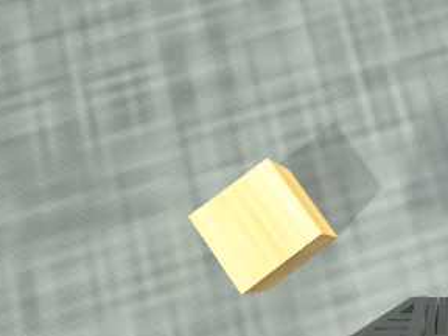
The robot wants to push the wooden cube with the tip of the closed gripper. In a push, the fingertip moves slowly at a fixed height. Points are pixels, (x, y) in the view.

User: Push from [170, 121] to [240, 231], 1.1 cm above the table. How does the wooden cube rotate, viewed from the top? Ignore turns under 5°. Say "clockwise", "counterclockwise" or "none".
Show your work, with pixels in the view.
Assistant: In the view, it goes mostly down.
The center of mass is at [267, 227].
The push's line passes left of the center of mass.
Pushing down, left of the center of mass, turns it counterclockwise.
Answer: counterclockwise
